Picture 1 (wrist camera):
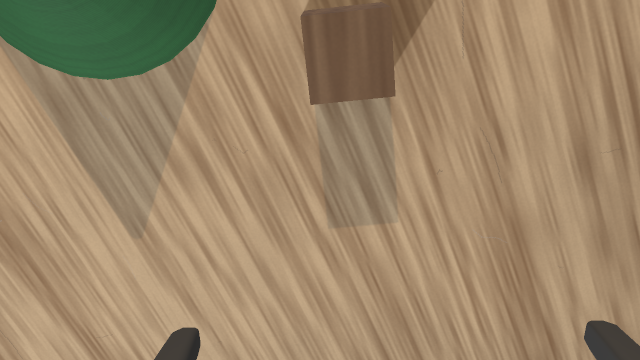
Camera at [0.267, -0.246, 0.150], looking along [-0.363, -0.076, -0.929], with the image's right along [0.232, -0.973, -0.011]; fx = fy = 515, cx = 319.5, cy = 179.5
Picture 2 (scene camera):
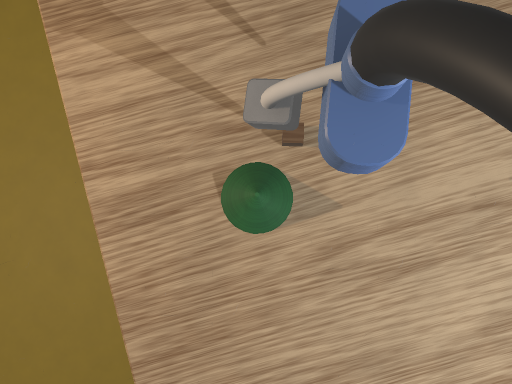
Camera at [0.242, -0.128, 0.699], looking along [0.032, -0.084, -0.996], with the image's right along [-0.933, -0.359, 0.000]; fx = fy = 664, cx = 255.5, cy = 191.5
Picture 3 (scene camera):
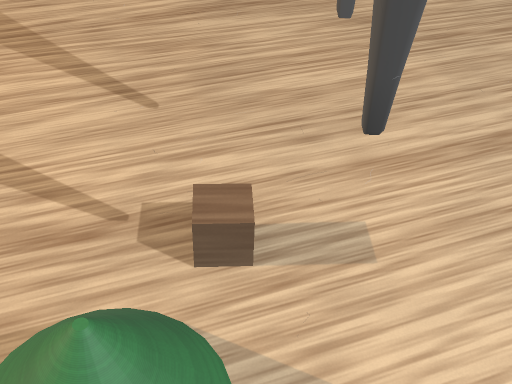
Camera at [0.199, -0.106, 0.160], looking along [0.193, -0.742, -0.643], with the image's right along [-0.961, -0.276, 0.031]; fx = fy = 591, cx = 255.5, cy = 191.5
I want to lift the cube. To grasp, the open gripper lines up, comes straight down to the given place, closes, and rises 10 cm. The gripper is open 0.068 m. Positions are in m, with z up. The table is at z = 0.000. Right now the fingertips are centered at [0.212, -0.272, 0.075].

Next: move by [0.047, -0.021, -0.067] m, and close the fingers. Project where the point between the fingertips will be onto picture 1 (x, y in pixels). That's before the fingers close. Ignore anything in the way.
[484, 49]

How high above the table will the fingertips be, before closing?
0.008 m

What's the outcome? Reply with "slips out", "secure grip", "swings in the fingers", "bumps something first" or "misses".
bumps something first

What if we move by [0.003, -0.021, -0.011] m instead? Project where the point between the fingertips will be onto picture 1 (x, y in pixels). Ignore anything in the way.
[489, 307]
